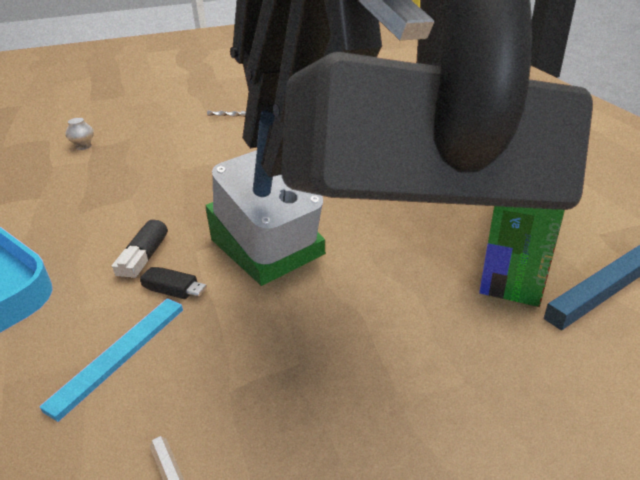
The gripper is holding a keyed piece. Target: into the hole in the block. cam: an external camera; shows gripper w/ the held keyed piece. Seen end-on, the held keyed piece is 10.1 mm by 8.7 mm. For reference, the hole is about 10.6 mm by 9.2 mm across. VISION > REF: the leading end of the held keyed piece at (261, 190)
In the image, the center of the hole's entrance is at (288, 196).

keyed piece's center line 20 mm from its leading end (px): (265, 159)
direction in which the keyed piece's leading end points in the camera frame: [-0.18, 0.62, 0.76]
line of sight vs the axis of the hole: 47°
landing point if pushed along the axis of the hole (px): (260, 206)
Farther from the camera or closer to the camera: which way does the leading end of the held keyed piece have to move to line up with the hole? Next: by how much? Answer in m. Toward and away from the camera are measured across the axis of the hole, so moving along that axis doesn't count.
0.0086 m farther
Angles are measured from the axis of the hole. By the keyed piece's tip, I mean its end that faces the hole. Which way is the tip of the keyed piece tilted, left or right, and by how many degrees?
Left, 3 degrees
